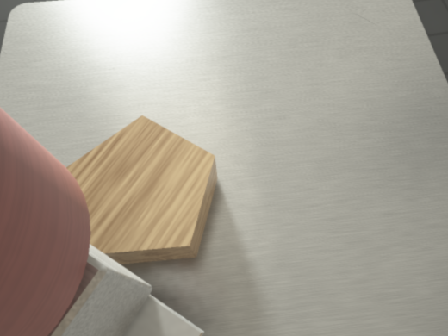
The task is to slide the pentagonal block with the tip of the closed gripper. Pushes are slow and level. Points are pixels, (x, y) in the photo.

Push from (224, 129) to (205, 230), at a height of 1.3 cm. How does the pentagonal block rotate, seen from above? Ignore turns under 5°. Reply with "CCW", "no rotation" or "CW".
CW
